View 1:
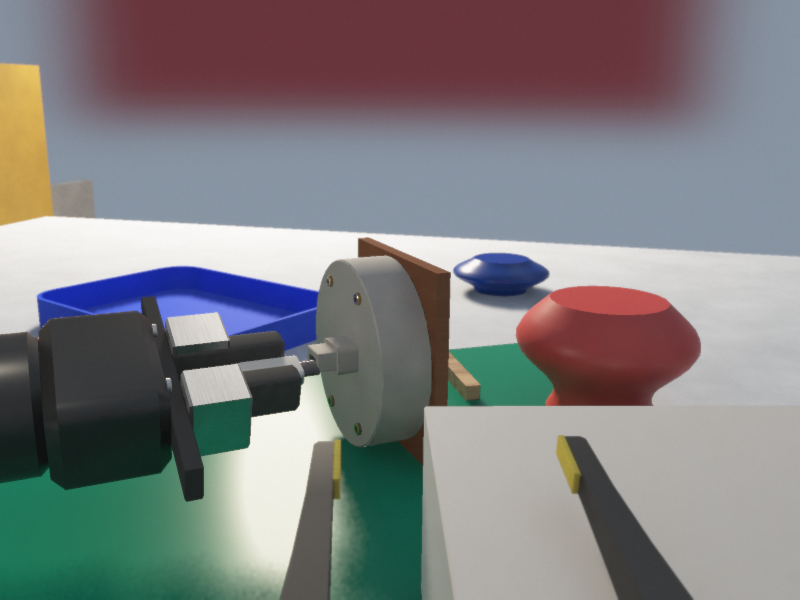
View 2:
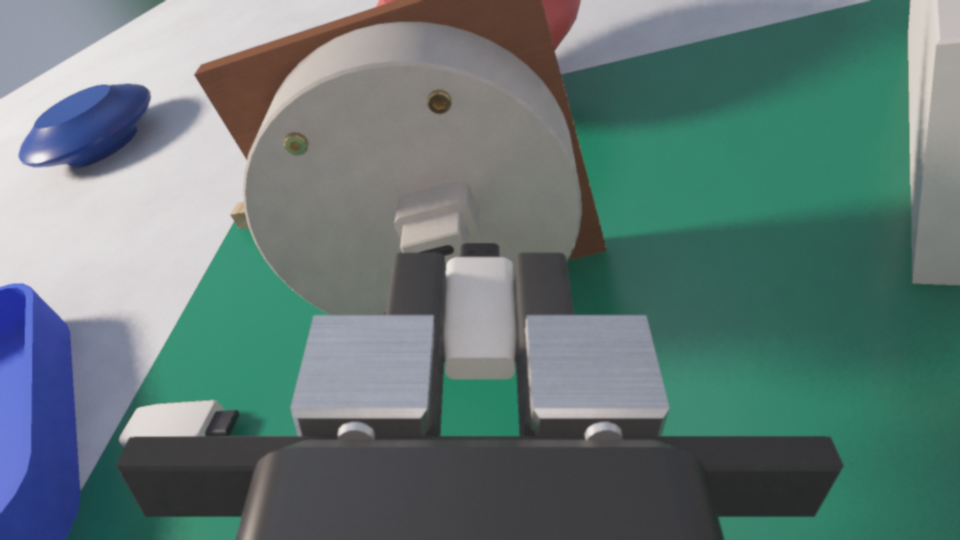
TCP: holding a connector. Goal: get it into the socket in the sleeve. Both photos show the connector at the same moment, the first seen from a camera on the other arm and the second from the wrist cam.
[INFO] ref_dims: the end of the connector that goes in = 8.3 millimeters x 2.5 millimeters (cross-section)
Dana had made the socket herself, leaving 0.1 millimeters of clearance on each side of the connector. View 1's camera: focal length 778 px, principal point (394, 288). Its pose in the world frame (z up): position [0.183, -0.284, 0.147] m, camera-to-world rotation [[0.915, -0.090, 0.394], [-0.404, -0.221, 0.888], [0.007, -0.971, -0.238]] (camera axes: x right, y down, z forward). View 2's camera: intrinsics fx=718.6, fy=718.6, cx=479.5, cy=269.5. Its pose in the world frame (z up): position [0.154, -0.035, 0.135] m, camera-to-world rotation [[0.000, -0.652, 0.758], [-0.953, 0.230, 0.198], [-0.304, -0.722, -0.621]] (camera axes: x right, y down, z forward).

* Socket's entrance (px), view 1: (312, 358)
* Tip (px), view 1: (316, 367)
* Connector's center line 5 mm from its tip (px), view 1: (304, 369)
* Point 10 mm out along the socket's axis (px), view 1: (288, 361)
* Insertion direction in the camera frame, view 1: [0.91, -0.09, 0.39]
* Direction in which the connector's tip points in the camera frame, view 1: [0.91, -0.09, 0.39]
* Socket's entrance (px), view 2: (435, 253)
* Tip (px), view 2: (480, 247)
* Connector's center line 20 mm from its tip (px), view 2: (480, 312)
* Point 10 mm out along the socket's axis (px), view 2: (433, 283)
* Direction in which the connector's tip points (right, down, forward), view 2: [0.00, -0.65, 0.76]
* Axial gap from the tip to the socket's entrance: 1 mm
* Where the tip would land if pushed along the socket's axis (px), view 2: (480, 242)
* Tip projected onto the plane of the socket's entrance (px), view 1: (320, 367)

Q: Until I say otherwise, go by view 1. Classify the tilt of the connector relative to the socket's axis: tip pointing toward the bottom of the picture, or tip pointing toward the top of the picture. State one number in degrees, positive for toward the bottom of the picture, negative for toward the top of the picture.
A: 0.0

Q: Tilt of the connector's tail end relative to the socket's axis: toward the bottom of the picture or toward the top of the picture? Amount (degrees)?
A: 0.0°

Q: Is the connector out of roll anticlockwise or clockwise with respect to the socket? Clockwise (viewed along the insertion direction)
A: Clockwise

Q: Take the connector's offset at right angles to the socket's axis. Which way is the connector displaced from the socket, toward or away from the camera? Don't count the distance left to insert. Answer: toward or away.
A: toward

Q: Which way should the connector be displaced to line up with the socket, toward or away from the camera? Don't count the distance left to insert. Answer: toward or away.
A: away
